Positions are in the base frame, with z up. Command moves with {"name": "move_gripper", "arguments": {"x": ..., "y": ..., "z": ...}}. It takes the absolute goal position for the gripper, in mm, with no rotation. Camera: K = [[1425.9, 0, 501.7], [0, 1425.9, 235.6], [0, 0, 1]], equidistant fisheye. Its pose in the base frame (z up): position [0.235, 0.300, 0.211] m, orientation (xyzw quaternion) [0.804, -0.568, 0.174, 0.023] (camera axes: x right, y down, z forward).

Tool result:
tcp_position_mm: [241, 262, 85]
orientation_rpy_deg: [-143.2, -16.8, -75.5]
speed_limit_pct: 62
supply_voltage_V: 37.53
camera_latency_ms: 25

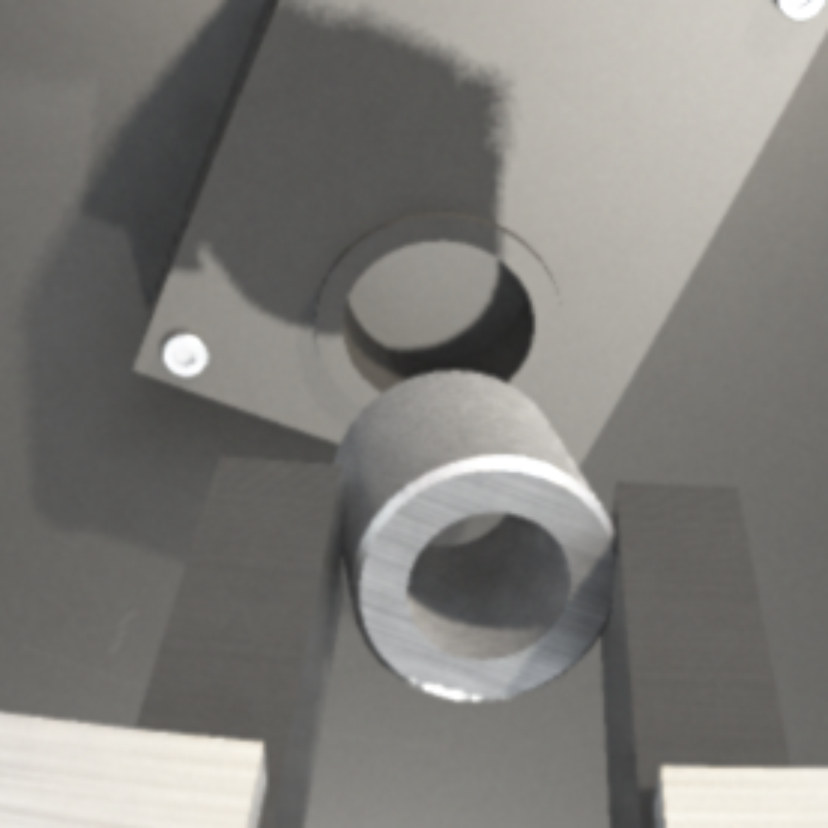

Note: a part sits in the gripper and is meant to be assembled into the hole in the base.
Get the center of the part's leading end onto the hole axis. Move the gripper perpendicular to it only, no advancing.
{"name": "move_gripper", "arguments": {"x": 238, "y": 261, "z": 83}}
